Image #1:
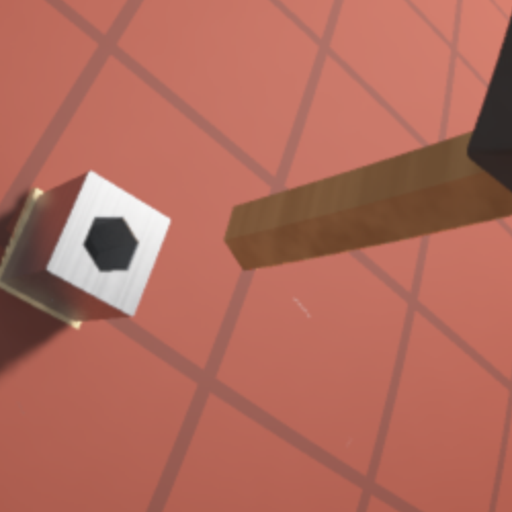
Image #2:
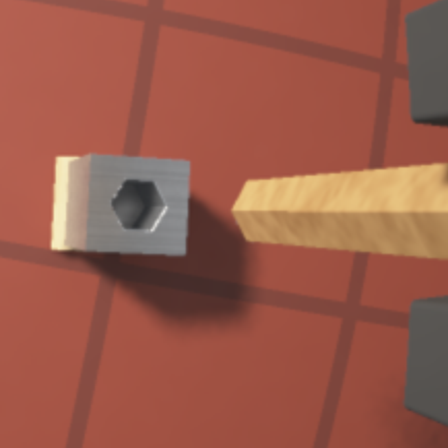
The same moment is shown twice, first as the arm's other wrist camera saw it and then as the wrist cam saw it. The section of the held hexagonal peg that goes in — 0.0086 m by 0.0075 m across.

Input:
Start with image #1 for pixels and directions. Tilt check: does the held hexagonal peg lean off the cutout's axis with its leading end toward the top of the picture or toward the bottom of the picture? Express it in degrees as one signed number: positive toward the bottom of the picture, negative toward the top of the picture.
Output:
0.0

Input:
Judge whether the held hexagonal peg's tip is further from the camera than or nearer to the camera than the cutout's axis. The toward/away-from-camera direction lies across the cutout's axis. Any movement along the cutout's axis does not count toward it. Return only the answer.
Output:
Nearer

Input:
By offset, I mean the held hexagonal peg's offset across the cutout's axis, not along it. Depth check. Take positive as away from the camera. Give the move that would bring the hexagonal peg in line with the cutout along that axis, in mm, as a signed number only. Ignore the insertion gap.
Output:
+4

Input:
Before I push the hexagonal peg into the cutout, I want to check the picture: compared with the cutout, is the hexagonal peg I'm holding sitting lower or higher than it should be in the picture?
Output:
lower

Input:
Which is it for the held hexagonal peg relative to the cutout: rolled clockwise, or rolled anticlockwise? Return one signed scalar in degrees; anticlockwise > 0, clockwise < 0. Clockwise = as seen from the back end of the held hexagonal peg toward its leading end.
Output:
2.9

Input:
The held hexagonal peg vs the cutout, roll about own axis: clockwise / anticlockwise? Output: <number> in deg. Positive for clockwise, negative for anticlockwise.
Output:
-2.9
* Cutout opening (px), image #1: [111, 243]
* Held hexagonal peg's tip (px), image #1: [253, 236]
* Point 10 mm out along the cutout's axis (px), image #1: [143, 234]
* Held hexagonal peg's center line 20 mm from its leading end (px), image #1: [380, 204]
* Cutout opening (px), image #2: [138, 205]
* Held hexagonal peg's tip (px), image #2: [262, 211]
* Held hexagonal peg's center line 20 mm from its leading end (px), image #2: [339, 211]
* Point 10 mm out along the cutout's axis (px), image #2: [155, 204]
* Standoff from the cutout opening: 40 mm
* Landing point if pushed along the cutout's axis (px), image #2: [169, 210]
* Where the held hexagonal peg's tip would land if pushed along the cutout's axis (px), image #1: [95, 272]
